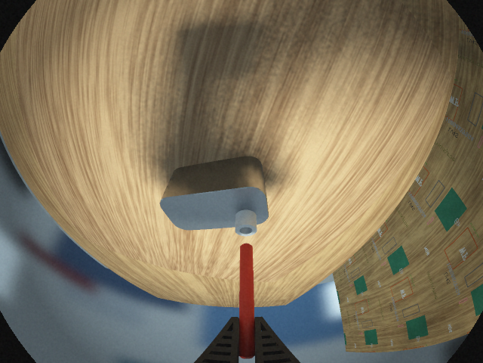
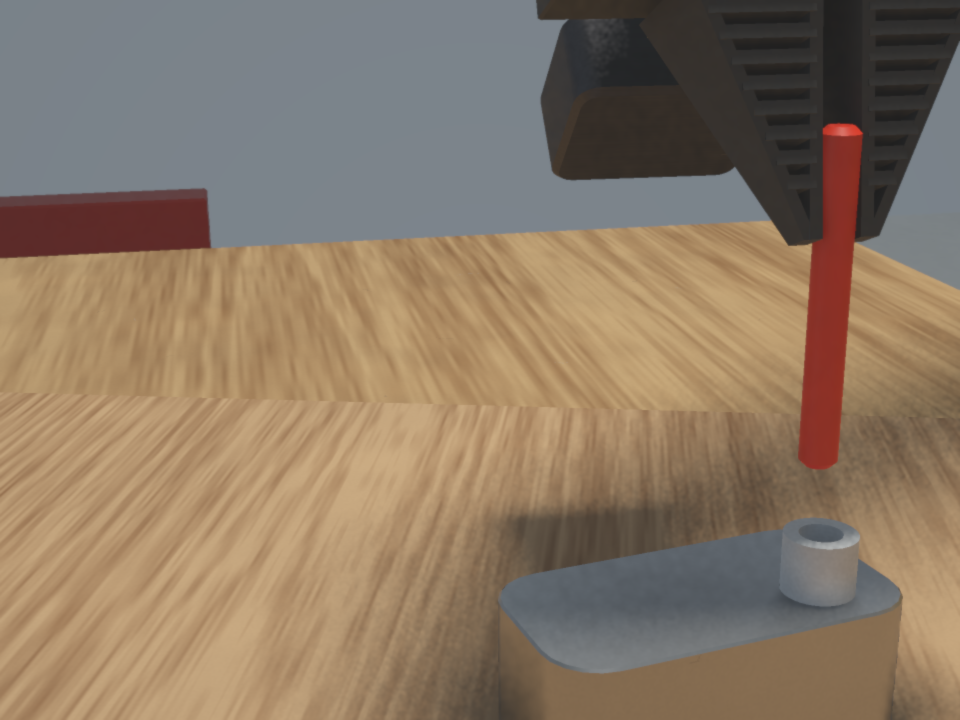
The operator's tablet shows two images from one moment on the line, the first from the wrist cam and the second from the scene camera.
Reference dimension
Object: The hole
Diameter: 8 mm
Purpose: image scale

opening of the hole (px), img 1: (245,230)
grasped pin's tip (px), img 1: (246,245)
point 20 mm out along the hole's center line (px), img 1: (246,260)
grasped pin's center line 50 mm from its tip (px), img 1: (246,336)
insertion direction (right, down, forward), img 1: [0.01, -0.66, 0.75]
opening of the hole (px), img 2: (821,533)
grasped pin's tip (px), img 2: (817,464)
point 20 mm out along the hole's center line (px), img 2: (828,429)
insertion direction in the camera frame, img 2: [0.01, 0.95, 0.30]
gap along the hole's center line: 12.0 mm
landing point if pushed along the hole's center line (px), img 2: (813,525)
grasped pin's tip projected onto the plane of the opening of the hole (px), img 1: (246,227)
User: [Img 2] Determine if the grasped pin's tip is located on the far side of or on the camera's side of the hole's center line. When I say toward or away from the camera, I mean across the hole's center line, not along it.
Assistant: far side
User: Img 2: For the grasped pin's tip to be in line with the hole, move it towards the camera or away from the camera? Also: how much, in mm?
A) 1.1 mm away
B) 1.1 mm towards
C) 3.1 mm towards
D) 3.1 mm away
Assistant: C
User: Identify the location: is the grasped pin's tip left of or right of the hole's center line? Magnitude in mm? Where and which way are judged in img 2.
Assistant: left, 1.5 mm
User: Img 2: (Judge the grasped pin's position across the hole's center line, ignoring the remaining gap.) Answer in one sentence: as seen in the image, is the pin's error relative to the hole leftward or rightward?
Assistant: Its error is leftward.
